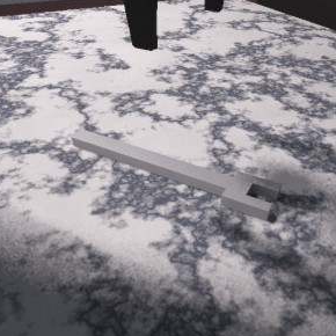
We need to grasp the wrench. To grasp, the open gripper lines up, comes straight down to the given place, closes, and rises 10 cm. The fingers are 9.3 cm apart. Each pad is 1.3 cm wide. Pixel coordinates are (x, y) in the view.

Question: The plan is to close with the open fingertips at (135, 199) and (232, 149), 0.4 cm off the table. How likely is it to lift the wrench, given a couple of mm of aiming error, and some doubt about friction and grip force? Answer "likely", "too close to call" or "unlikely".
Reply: likely
